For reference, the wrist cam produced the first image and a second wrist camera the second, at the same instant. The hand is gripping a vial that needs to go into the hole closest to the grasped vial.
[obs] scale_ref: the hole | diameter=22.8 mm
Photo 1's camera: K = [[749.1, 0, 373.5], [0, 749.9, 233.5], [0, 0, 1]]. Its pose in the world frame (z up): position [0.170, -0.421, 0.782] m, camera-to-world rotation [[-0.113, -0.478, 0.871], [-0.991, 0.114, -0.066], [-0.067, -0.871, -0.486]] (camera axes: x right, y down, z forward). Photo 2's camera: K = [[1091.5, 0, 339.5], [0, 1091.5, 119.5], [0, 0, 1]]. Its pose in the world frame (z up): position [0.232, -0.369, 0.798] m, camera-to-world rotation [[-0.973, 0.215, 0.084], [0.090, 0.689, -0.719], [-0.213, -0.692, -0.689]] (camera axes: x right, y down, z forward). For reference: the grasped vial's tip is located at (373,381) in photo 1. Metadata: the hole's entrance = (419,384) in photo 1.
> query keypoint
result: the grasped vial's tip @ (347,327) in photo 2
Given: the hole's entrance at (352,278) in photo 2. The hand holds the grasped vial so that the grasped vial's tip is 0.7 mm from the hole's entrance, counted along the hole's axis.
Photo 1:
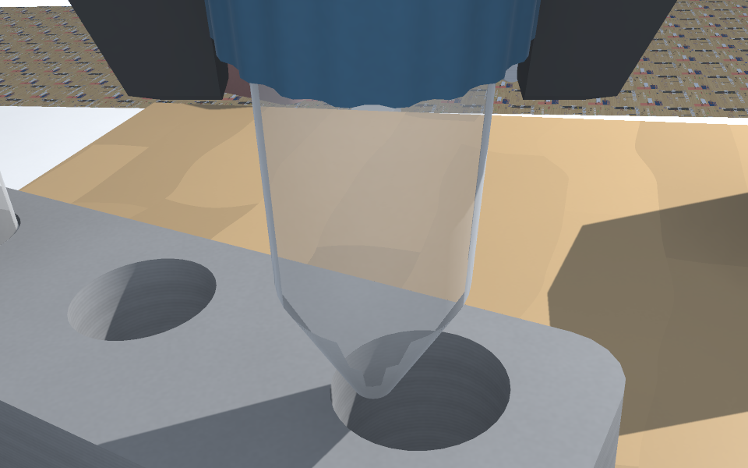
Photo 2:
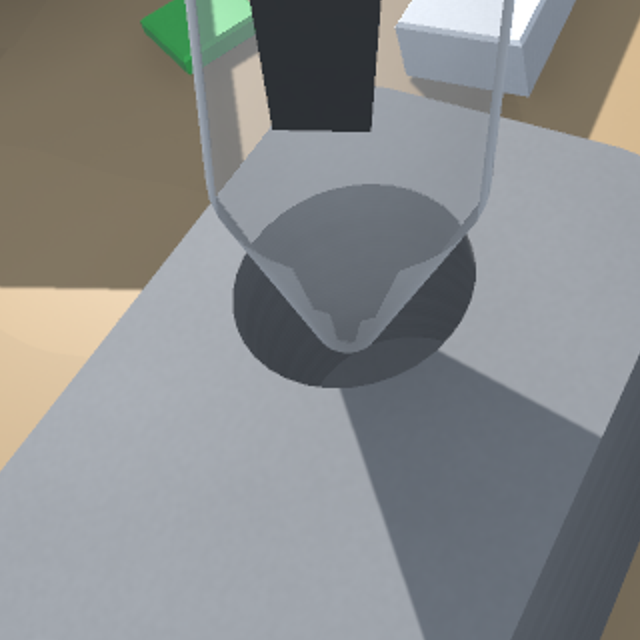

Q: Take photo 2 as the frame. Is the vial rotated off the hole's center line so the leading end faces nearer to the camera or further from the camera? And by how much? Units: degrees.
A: 0°
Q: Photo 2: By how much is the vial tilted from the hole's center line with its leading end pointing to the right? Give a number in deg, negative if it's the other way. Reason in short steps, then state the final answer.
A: Leading end at (347,327)
20 mm back along its center line: (348,161)
If it were straight, that would be at (291,177)
The difference has a component of 58.9 px to the right
At about 13.33 px/mm, that's 58.9 / 13.33 = 4.4 mm
Its top leans asin(4.4 / 20) = 13° that way, so its leading end points to the left
=> -13
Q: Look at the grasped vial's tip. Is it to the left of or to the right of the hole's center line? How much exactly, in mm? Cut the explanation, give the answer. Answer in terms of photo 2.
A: 1.9 mm left
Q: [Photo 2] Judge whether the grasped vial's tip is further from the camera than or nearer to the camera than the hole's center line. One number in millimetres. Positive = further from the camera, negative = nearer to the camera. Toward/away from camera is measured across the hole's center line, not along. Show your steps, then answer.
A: Photo 2: leading end at (347,327), hole at (352,278)
Photo 1: leading end at (373,381), hole at (419,384)
Let g be the gap along the axis, d the offset away from photo 2's camera, and s the offset to the right in photo 2
s ≈ -1.9 mm
In photo 2 it looks -3.9 mm out along the axis: 0.62 g + 0.78 d + 0.01 s = -3.9
In photo 1 it looks -5.8 mm across the axis (right is positive): 0.95 d + 0.31 s = -5.8
Solving: g = 0.6 mm, d = -5.5 mm
=> -5.5
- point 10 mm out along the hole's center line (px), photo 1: (416,319)
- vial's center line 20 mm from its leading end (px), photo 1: (373,267)
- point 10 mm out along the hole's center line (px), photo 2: (327,208)
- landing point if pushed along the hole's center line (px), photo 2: (349,332)
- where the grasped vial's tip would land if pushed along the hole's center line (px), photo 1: (373,385)
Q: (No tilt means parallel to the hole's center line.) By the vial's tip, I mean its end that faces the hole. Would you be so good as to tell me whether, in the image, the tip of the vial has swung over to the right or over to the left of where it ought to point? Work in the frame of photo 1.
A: It has swung 4° over to the left.
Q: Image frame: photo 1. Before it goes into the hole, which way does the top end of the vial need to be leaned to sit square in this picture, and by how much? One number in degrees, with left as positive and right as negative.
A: 4°
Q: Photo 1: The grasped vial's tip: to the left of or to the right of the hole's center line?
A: left
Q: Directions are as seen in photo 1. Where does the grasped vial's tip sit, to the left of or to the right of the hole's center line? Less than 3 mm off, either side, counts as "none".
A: left
